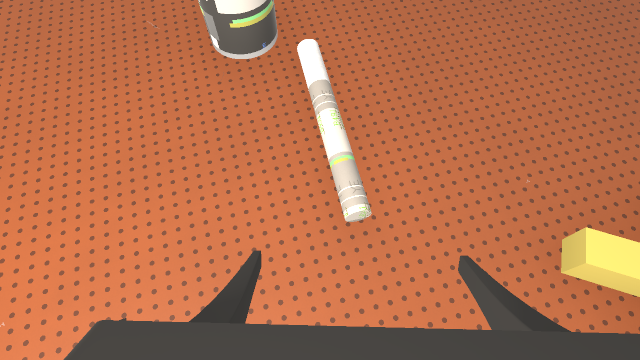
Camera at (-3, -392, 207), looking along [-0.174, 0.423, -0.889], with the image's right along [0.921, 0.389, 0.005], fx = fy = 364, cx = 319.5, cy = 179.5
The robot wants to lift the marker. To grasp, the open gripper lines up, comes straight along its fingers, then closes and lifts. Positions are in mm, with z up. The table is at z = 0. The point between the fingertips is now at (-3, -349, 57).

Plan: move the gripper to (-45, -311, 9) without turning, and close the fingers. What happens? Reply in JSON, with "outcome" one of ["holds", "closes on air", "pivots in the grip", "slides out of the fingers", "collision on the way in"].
{"outcome": "holds"}
